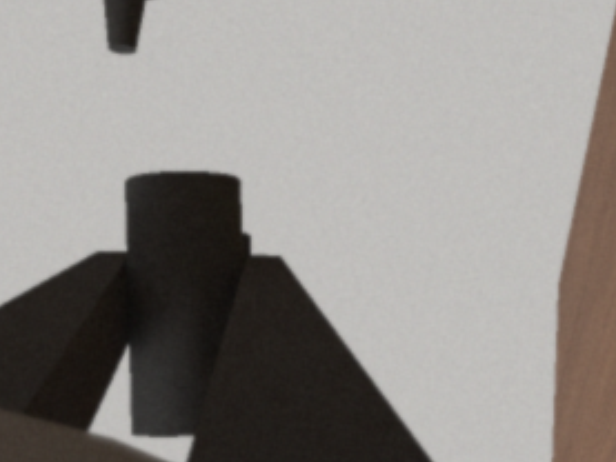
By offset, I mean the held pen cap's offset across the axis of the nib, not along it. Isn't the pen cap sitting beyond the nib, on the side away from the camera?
No
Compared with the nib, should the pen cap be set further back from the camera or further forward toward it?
Further back
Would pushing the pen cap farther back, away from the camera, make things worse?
No
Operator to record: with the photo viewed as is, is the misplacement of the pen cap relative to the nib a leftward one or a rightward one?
Rightward
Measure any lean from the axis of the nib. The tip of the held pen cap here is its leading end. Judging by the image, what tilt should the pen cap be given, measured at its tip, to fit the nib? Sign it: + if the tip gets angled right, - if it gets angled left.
4°
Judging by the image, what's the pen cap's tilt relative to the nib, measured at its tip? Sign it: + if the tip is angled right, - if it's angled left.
-4°
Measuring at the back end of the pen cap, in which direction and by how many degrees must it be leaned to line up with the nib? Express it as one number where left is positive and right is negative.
+4°
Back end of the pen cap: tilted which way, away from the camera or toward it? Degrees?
Away from the camera, 4°
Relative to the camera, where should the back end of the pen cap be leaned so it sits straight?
Toward the camera
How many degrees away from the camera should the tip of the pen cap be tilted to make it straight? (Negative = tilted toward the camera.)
4°
